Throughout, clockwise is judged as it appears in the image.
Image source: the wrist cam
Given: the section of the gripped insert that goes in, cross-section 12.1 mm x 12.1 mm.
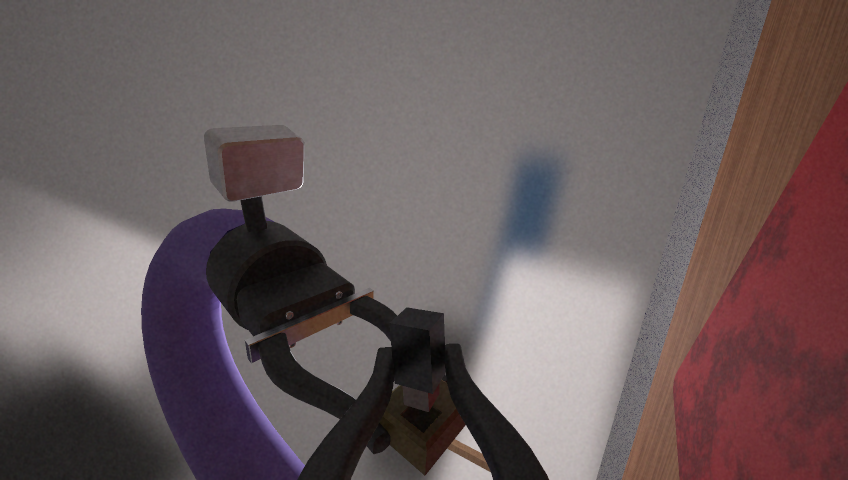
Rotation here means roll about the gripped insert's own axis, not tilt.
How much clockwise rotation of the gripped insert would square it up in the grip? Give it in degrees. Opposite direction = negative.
-26
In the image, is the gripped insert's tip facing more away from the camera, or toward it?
away
